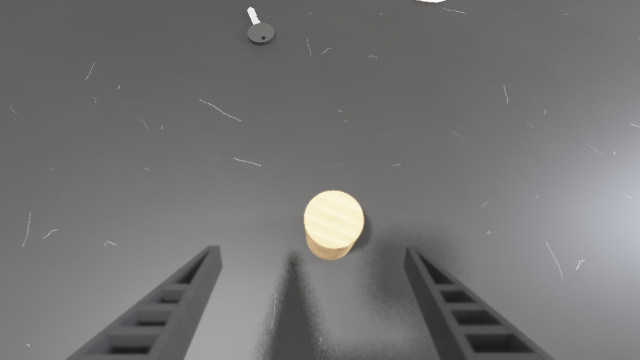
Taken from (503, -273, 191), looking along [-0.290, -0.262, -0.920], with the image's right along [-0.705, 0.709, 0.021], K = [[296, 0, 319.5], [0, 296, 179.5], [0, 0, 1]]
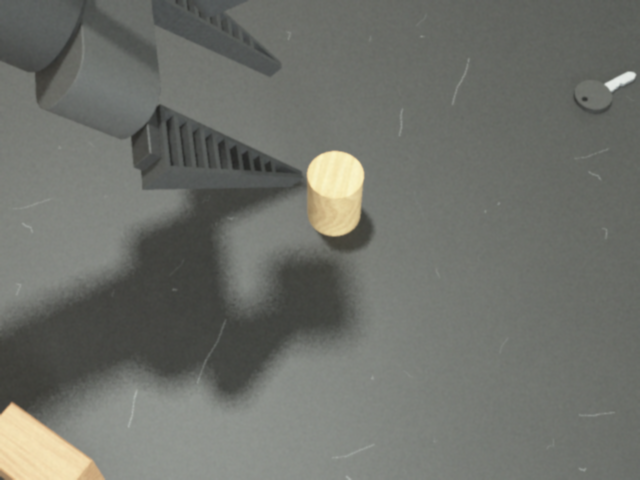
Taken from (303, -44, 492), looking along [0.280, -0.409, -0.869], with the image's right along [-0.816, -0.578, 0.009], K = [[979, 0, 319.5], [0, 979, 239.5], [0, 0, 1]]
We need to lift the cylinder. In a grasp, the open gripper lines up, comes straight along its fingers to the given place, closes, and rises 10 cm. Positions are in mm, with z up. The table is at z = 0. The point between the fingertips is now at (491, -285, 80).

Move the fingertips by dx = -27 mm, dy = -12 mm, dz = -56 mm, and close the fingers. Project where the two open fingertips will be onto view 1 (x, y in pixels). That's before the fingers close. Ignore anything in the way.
(274, 222) and (390, 223)

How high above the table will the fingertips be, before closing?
24 mm

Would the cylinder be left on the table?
No

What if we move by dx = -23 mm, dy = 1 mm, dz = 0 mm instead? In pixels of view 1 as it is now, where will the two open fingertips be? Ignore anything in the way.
(270, 216) and (443, 217)

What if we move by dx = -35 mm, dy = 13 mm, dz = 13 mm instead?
(317, 204) and (509, 205)

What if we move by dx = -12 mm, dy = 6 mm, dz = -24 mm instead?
(266, 254) and (416, 254)
